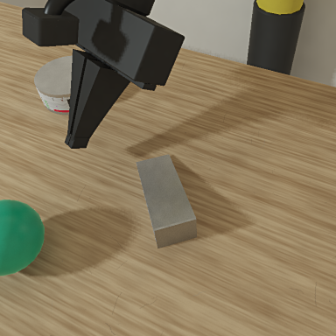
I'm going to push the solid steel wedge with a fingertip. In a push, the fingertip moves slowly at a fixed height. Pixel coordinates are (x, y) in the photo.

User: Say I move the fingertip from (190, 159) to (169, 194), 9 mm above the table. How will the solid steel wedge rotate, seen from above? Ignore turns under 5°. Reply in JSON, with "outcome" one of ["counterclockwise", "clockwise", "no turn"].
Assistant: {"outcome": "counterclockwise"}
